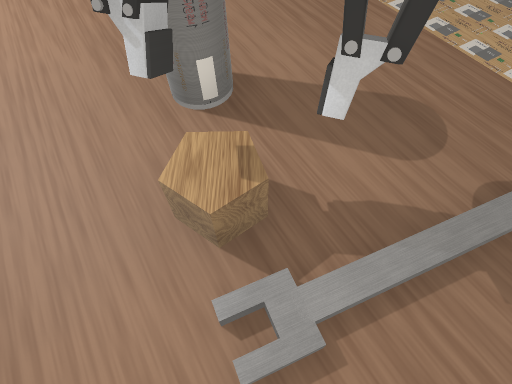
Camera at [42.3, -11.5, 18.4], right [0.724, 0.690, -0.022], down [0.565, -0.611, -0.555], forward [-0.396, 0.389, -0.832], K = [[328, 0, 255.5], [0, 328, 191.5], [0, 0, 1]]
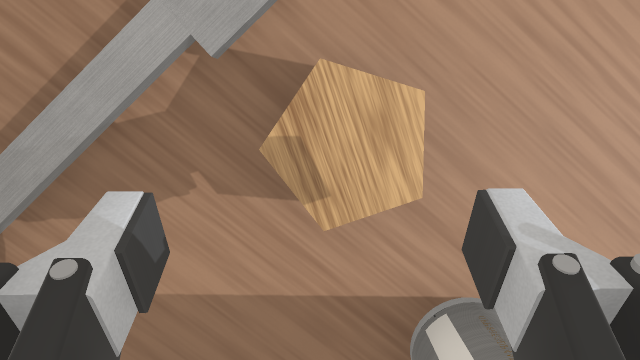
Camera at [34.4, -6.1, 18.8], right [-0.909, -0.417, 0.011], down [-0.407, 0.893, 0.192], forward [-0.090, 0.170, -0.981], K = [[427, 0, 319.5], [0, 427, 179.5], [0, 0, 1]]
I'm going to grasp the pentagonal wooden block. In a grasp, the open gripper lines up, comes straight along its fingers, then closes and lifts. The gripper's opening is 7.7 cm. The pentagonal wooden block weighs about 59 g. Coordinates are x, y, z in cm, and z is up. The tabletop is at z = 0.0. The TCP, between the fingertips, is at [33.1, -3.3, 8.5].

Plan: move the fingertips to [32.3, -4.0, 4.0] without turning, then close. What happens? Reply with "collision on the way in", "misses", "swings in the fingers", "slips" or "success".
slips

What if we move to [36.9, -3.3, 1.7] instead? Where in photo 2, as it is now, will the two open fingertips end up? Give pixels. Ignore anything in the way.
[131, 135] and [325, 134]

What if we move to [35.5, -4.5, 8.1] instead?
[93, 138] and [401, 135]
